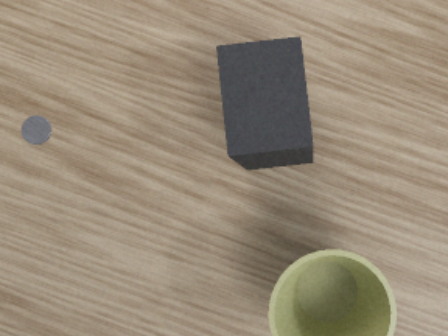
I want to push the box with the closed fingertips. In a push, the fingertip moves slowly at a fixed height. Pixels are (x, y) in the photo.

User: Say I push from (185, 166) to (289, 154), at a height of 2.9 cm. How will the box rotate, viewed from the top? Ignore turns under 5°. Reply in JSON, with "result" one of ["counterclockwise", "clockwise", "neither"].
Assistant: {"result": "counterclockwise"}
